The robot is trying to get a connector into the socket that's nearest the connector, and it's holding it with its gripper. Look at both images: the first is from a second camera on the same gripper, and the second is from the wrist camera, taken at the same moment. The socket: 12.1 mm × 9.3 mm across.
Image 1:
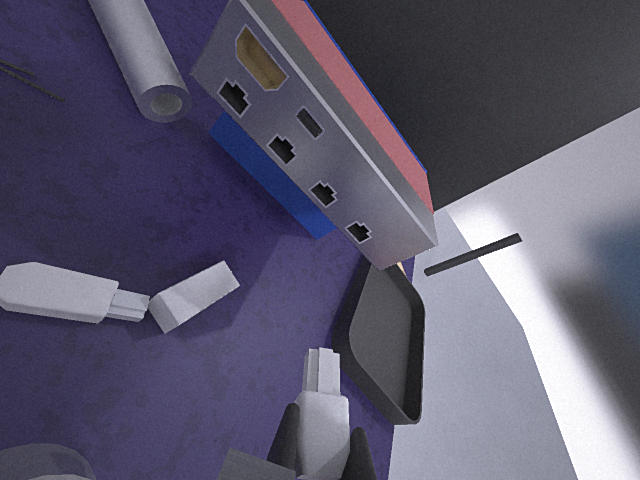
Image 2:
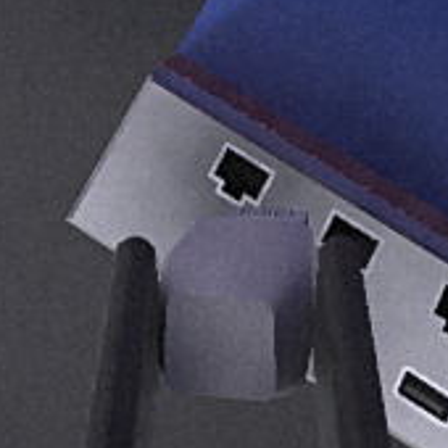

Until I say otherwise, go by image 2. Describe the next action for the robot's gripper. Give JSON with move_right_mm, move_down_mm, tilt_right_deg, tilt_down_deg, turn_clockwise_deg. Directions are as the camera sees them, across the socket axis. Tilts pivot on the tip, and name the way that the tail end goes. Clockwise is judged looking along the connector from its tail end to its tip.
{"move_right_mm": -3.6, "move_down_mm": 6.4, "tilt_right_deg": 11, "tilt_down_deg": -1, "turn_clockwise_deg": 30}
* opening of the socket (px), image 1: [358, 232]
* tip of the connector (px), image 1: [321, 354]
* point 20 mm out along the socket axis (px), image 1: [353, 256]
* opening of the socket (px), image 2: [241, 174]
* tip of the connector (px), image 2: [269, 232]
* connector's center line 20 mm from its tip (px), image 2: [245, 287]
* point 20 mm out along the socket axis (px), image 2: [242, 194]
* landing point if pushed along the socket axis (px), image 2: [256, 145]
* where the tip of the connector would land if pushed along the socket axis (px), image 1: [348, 238]
